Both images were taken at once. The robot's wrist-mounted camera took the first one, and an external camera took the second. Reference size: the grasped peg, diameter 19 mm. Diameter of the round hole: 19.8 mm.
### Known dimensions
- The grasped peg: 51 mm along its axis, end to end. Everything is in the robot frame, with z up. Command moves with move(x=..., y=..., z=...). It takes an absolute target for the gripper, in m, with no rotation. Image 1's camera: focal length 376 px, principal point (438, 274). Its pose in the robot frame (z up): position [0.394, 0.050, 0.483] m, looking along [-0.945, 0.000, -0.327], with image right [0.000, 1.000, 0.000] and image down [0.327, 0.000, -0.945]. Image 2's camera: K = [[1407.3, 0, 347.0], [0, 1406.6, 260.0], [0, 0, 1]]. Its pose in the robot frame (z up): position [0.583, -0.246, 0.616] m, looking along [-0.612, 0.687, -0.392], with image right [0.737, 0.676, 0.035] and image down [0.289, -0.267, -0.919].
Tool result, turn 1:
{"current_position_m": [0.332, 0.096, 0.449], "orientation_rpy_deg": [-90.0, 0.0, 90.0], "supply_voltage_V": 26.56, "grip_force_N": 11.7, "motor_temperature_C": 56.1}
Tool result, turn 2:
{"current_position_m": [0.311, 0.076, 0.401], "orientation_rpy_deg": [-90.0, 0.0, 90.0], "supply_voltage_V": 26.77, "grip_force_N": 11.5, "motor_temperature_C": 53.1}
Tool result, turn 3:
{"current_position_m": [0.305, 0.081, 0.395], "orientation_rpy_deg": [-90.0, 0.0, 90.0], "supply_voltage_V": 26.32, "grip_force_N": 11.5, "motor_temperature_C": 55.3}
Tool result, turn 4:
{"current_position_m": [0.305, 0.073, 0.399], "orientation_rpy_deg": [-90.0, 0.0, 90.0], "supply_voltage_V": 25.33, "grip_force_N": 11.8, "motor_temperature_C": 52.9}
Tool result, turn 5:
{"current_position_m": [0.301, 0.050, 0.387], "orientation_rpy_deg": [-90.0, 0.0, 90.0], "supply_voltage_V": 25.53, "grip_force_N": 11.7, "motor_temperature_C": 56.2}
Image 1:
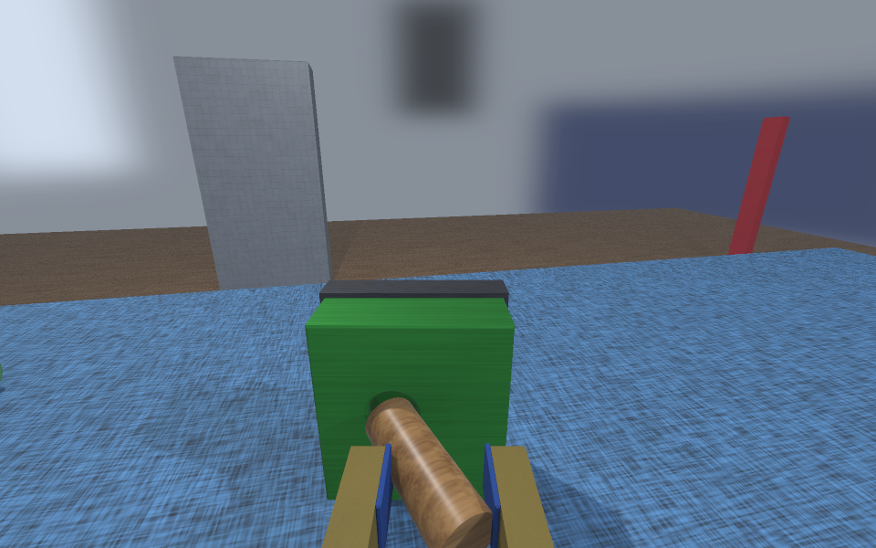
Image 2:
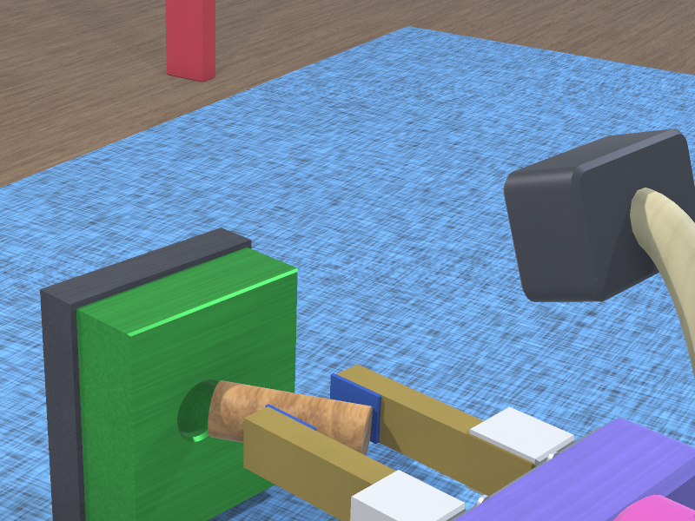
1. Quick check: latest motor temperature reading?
56.2 C

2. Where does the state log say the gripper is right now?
[0.301, 0.050, 0.387]

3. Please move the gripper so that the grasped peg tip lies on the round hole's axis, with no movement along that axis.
move(x=0.301, y=0.050, z=0.383)
